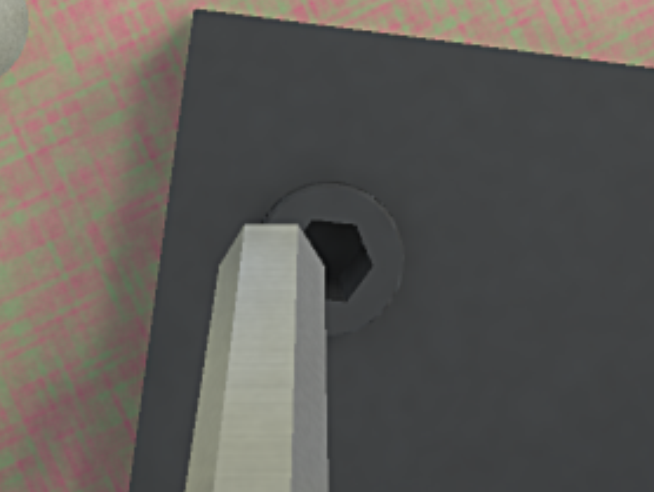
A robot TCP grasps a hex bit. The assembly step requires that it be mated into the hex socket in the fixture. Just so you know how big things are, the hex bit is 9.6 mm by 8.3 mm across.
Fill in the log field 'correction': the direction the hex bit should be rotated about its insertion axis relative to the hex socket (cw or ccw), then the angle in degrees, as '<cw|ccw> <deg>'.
cw 8
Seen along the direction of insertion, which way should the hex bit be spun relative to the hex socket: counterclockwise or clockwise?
It should be spun clockwise.
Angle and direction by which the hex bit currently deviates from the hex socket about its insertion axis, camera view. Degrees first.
8° counterclockwise
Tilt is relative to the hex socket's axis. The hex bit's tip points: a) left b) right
b
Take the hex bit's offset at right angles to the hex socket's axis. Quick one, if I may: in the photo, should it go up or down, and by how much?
Down, 4.6 mm
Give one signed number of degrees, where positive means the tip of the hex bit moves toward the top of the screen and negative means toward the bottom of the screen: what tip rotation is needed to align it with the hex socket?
-16
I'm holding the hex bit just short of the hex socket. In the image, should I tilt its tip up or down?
Down
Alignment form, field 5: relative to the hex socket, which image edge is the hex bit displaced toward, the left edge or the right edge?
Left edge
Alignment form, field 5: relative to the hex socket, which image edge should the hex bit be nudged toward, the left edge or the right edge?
Right edge
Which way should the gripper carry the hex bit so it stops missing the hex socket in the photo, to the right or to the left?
It should carry it to the right.
